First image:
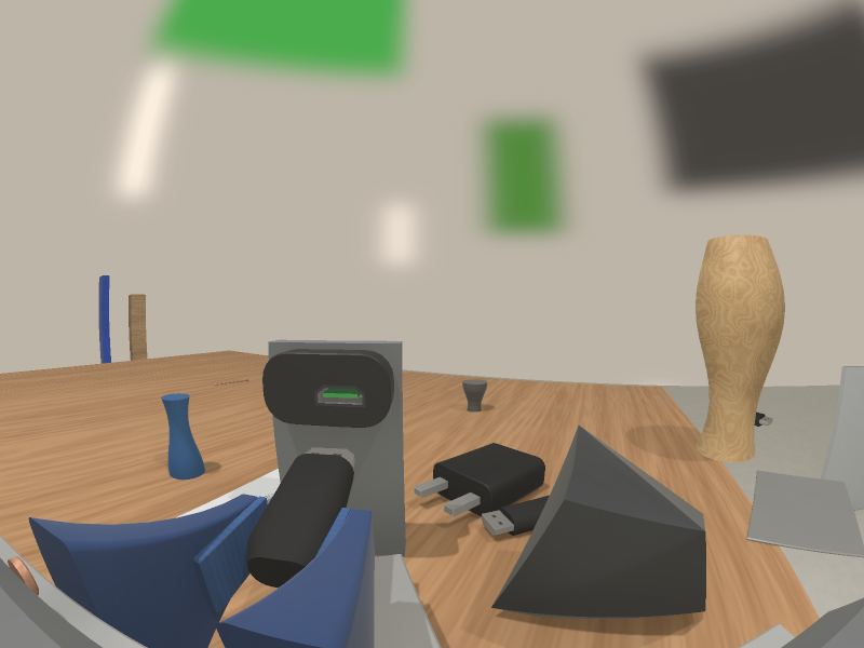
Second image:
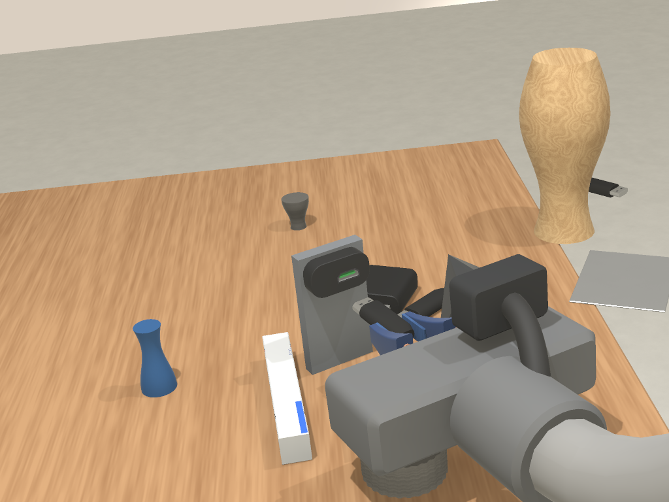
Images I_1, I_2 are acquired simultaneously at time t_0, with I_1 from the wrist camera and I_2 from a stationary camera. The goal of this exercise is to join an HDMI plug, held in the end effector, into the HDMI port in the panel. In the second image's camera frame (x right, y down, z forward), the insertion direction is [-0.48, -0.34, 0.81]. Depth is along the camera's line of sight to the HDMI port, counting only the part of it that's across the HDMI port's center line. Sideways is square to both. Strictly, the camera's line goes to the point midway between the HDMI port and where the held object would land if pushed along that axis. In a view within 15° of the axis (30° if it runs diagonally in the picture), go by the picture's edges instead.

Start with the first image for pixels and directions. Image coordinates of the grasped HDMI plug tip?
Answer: (329, 454)
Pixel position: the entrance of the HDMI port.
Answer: (339, 396)
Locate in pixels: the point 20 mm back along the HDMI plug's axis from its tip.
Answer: (313, 492)
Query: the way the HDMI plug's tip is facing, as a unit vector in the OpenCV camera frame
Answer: [-0.07, -0.11, 0.99]
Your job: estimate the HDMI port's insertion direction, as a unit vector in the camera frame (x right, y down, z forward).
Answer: [-0.01, -0.04, 1.00]
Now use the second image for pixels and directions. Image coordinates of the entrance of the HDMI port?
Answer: (348, 275)
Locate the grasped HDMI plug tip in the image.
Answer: (361, 302)
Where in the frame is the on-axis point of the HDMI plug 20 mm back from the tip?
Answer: (379, 316)
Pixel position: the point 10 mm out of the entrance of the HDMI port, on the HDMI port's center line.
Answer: (356, 280)
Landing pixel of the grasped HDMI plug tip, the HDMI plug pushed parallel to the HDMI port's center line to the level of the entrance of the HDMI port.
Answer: (350, 294)
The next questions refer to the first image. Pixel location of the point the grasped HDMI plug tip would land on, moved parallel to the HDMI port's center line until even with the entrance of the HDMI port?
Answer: (341, 437)
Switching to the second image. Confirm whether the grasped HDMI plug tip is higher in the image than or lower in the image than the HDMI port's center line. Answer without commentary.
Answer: lower
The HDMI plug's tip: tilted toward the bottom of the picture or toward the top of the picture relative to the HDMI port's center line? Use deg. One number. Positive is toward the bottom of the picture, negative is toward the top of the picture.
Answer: 0
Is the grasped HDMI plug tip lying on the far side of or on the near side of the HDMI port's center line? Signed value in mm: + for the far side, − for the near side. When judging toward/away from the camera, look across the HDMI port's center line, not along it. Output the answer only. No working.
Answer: +10.3
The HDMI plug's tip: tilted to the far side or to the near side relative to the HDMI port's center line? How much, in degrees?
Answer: 5° to the near side
